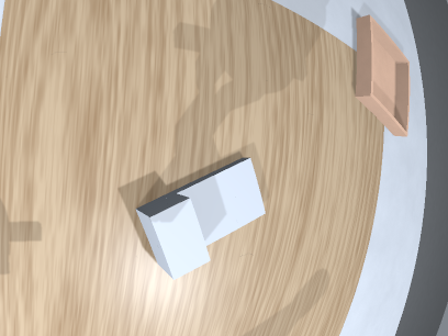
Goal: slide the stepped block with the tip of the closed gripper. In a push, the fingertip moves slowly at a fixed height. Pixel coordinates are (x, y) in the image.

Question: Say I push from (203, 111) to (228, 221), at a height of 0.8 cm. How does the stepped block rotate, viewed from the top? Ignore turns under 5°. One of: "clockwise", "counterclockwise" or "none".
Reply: clockwise

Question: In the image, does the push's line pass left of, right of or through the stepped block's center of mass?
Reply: Right of it

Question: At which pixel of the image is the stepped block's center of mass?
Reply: (195, 220)
